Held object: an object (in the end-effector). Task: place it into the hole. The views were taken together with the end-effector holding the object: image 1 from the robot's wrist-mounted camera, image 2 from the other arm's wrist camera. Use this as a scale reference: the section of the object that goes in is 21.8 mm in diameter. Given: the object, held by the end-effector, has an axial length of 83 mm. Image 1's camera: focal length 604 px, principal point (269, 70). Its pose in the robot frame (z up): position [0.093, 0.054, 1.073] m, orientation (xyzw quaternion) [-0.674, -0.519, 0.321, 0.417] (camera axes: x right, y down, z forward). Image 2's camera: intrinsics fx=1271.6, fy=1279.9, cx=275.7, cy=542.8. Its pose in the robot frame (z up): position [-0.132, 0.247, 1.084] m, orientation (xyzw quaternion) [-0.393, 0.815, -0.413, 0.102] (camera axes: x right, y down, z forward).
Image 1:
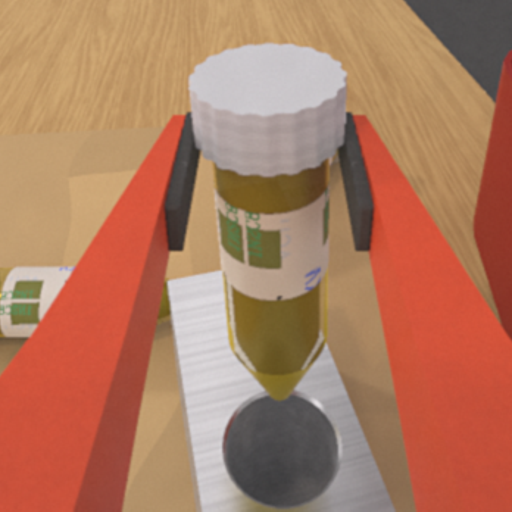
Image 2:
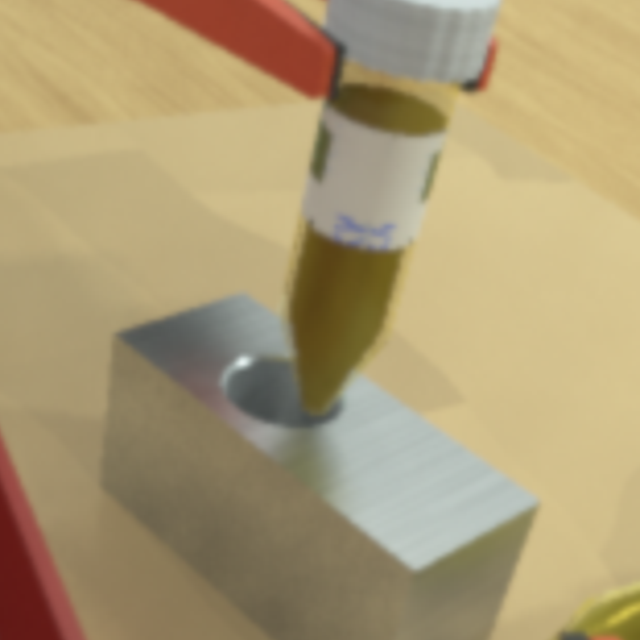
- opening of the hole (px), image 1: (282, 443)
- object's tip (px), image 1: (279, 389)
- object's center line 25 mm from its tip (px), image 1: (276, 313)
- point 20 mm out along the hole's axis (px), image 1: (282, 383)
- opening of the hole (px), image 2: (284, 390)
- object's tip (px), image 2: (313, 407)
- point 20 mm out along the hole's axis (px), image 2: (301, 305)
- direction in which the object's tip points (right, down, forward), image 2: [-0.19, 0.76, 0.62]
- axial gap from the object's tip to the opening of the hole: 3.0 mm
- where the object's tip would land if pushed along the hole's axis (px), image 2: (310, 419)
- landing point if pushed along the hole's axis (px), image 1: (279, 398)
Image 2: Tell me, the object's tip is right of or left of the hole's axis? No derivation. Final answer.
right
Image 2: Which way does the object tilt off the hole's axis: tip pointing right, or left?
left
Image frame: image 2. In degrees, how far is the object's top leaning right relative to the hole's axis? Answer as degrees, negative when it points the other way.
+2
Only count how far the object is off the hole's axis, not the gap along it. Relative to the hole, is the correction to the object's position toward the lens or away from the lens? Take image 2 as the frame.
Away from the lens
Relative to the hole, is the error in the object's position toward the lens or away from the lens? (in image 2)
Toward the lens
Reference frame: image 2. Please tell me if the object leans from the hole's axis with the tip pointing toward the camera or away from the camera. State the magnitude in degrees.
1 deg toward
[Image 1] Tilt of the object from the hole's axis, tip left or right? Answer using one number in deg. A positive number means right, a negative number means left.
+2
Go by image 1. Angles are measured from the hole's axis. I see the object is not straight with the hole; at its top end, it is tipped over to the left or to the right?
It is tipped to the left.
